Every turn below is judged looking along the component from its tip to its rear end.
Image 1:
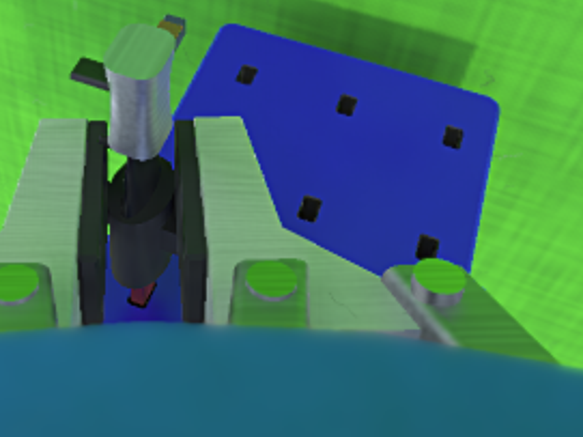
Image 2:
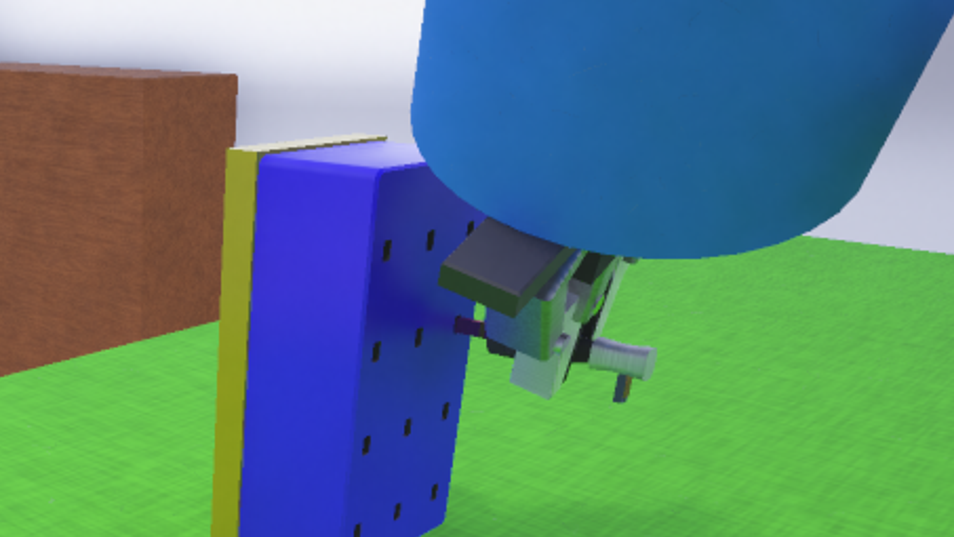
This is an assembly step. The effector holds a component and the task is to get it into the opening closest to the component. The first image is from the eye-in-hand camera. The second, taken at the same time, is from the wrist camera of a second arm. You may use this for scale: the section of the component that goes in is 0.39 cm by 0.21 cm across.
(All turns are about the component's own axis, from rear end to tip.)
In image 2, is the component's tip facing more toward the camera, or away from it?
Away

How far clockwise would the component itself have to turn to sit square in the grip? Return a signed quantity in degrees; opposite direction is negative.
+24

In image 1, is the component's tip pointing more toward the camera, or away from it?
Away
